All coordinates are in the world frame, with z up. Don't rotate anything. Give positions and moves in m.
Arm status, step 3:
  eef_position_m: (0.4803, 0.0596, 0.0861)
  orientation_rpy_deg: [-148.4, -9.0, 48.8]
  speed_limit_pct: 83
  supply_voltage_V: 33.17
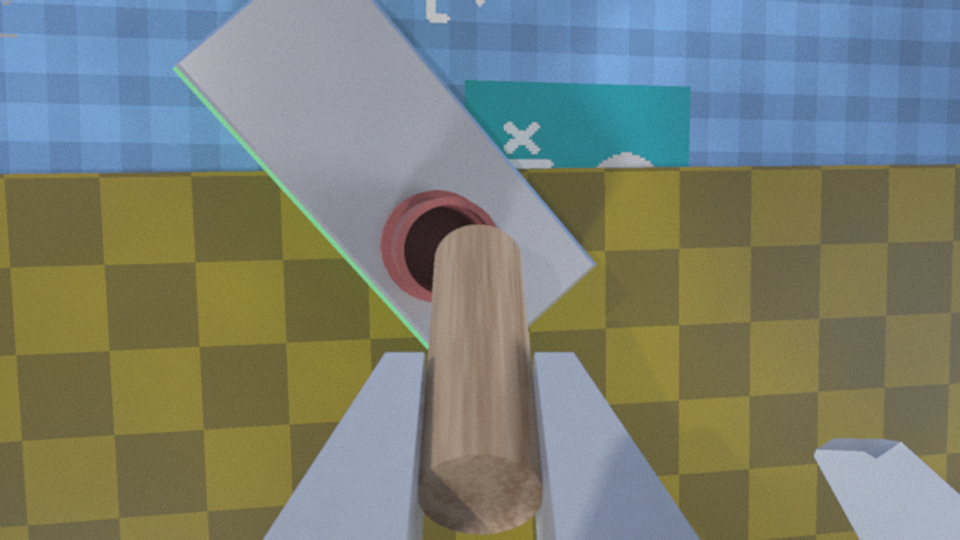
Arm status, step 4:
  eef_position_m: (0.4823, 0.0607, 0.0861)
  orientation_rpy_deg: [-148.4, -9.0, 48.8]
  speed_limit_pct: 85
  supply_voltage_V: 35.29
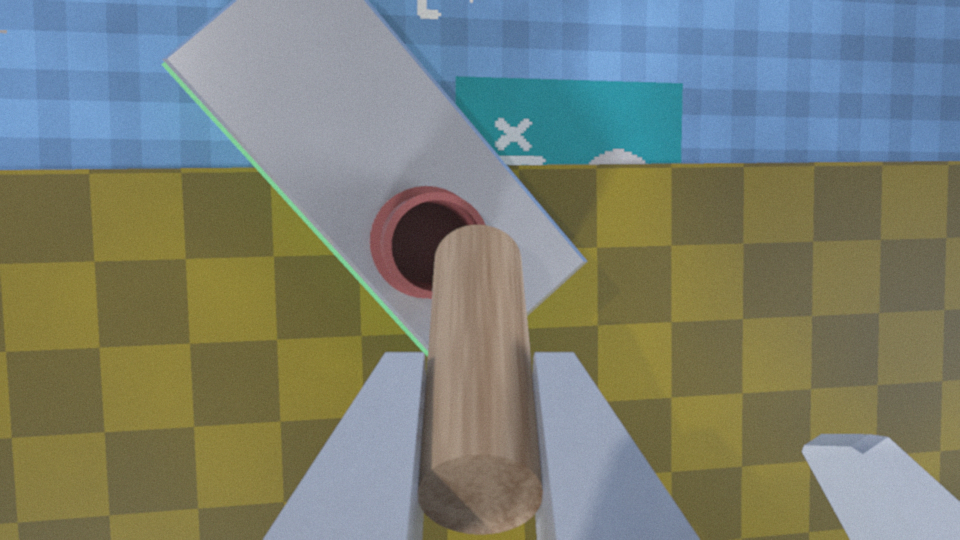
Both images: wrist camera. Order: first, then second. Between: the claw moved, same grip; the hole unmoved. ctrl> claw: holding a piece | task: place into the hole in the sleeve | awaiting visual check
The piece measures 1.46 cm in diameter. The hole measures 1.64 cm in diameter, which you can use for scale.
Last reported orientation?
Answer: [-148.4, -9.0, 48.8]

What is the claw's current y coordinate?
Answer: 0.0607
